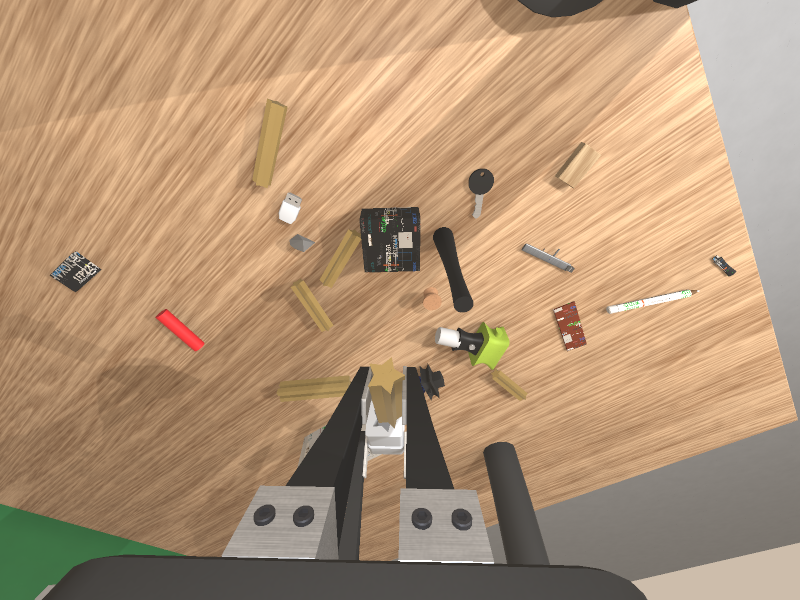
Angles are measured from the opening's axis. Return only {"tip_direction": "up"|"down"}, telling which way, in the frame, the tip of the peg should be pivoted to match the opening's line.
{"tip_direction": "down"}

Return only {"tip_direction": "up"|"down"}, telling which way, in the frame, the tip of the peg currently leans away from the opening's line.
{"tip_direction": "up"}

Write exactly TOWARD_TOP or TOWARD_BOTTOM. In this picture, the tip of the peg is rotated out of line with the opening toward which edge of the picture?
TOWARD_TOP

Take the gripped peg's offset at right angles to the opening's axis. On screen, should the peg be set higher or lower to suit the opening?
higher

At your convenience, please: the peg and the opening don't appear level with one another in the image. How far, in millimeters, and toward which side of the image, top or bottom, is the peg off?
Toward the bottom, 4.4 mm

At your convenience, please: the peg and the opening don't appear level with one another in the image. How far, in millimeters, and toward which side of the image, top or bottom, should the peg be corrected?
Toward the top, 4.4 mm

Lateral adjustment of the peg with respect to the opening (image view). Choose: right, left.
Left
